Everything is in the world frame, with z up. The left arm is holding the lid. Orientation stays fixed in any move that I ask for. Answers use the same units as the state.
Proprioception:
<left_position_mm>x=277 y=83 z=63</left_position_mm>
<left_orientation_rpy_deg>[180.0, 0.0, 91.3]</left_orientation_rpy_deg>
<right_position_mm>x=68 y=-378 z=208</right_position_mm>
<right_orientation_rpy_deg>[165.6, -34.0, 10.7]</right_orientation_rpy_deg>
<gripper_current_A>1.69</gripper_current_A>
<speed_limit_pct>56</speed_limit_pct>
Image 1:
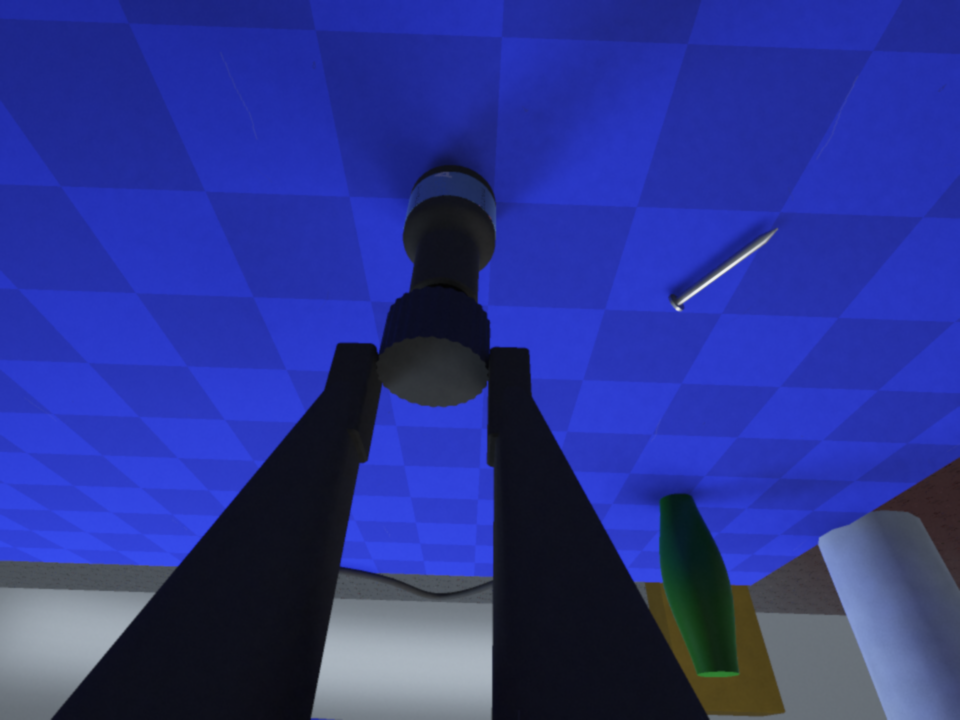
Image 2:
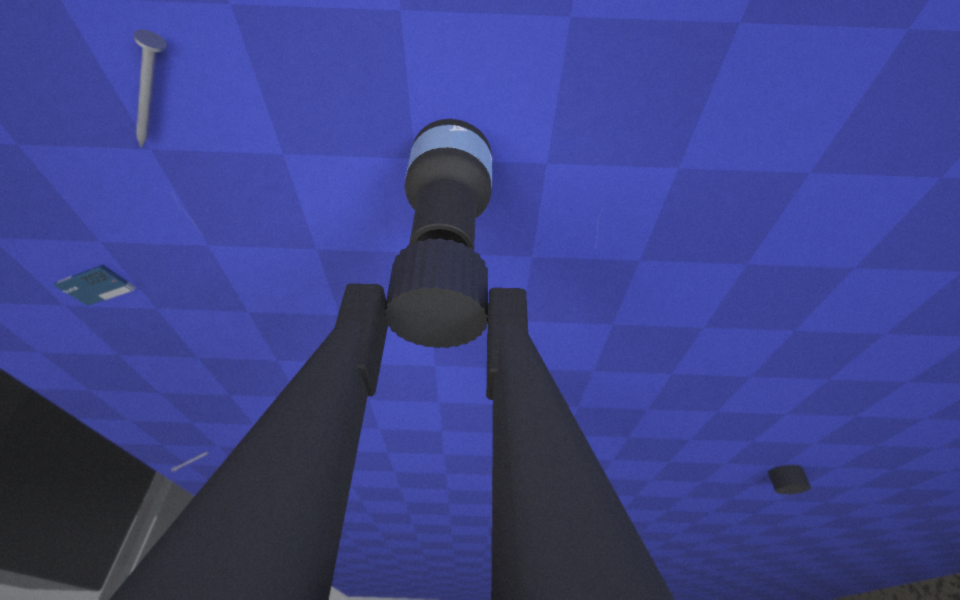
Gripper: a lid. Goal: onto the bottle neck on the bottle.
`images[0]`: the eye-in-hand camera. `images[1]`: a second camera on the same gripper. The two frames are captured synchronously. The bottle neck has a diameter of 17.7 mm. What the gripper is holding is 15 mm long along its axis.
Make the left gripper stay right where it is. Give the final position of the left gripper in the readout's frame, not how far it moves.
x=277 y=83 z=63
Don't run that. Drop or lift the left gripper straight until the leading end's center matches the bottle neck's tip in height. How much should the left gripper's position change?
x=0 y=0 z=-8
